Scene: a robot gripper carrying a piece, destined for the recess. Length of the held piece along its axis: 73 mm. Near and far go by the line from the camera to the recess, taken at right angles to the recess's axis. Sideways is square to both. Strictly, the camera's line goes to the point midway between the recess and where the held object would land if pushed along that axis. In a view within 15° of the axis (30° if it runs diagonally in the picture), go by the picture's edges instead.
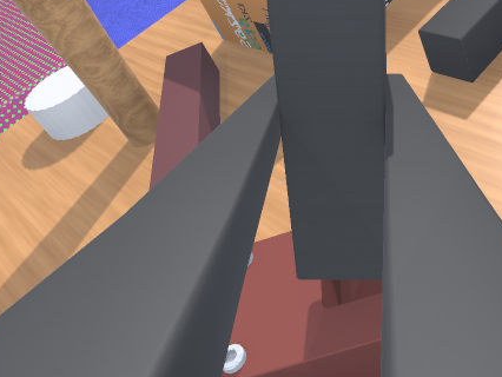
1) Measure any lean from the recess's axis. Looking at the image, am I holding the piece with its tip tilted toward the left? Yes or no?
Yes
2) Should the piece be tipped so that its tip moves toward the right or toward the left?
Its tip should move toward the right.
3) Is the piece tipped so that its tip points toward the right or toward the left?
Its tip points toward the left.
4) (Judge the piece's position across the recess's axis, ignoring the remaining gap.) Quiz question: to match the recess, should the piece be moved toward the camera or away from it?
Away from it
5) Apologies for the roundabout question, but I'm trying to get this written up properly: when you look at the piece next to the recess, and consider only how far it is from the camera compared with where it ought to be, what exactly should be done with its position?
Move it farther from the camera
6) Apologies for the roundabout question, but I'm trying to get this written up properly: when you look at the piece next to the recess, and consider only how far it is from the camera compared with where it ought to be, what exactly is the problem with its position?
It's too close to the camera
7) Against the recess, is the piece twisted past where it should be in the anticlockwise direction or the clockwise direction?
clockwise
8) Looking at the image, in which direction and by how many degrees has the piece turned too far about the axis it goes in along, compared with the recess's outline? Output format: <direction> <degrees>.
clockwise 6
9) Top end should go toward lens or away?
toward
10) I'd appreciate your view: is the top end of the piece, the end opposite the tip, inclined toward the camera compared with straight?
No
